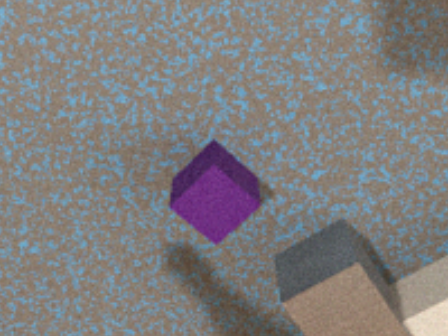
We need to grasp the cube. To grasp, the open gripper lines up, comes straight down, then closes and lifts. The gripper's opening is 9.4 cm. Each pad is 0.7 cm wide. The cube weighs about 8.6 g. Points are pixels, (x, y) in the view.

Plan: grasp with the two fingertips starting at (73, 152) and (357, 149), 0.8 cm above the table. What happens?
It slips out as the fingers close.
